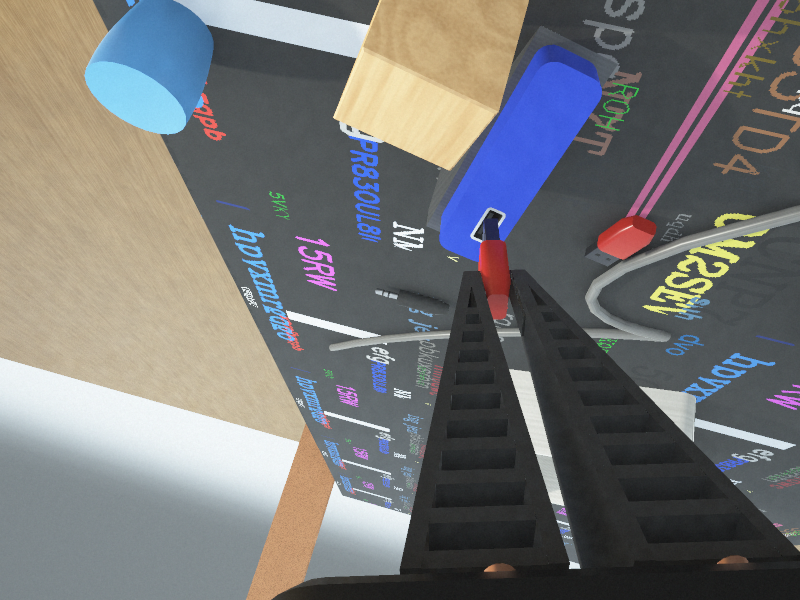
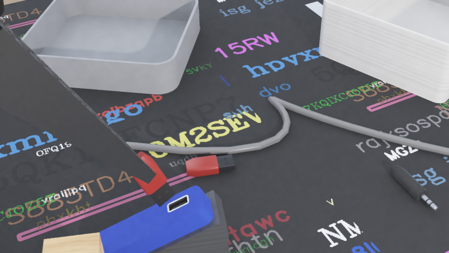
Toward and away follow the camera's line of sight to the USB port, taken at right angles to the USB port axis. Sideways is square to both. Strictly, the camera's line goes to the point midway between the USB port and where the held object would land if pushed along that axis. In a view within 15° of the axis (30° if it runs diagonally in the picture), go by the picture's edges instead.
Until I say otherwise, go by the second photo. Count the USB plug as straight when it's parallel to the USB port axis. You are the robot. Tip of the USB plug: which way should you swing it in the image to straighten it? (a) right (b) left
a
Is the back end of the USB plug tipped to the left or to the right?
right
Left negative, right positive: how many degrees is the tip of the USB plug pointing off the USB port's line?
-4°
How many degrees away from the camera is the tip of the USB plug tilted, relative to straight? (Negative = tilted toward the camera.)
-4°
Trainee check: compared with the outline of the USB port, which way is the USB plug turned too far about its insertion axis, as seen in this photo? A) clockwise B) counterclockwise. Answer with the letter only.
B
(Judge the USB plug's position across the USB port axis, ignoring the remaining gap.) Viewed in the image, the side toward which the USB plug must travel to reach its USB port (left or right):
Right
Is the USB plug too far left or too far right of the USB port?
left
